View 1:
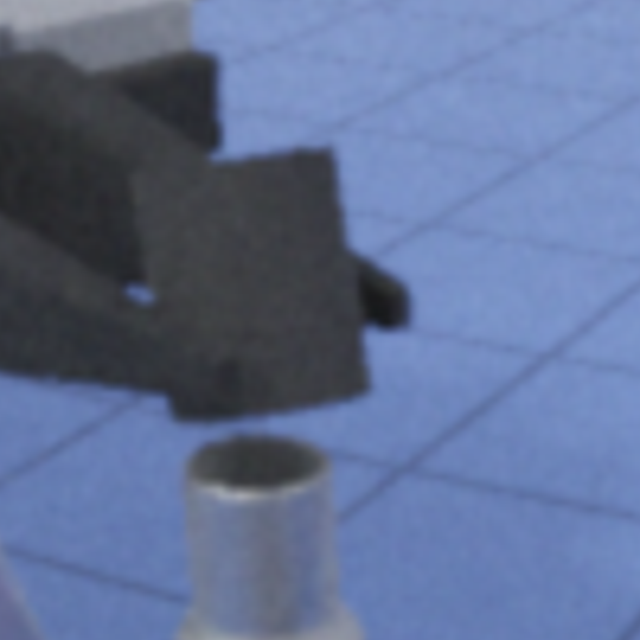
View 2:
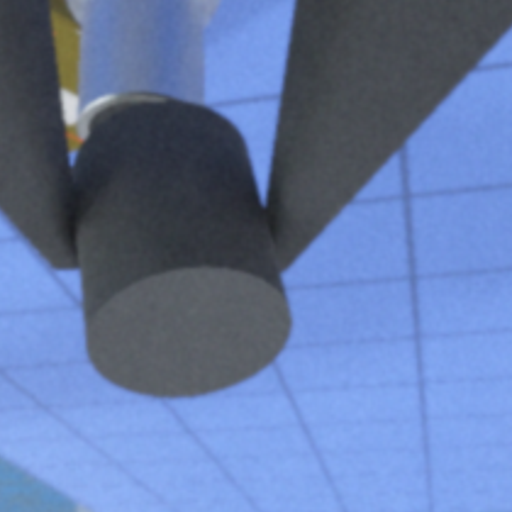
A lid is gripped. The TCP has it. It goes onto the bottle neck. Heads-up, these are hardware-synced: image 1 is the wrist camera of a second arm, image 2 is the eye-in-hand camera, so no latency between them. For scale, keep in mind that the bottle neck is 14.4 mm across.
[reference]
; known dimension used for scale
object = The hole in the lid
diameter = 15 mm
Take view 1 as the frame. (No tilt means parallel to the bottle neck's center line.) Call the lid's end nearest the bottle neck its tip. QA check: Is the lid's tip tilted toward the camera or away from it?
The tip is tilted 18° toward the camera.

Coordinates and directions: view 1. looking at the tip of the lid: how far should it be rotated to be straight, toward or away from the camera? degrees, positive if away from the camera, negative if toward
+18°

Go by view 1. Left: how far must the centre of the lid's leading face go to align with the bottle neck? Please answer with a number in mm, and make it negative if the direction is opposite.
1.8

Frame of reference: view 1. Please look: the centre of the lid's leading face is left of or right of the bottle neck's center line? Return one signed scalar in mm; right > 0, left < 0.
1.8

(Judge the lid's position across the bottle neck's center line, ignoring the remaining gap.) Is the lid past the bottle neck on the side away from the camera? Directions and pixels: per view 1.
Yes

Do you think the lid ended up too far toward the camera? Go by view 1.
No

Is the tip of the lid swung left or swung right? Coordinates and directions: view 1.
It's swung right.

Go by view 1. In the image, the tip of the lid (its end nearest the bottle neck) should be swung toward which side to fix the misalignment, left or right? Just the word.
left
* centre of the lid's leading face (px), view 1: [272, 407]
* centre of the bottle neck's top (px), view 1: [256, 462]
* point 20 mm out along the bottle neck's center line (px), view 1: [245, 263]
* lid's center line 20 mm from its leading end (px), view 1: [239, 197]
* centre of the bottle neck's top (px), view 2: [140, 130]
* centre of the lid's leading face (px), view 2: [160, 169]
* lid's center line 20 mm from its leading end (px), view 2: [184, 308]
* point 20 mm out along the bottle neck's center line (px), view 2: [136, 294]
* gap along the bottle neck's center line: 5.0 mm
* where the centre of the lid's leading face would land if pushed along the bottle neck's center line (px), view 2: [161, 131]
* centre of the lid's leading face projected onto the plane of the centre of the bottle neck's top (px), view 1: [275, 455]

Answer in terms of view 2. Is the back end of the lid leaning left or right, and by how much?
Right, 7°
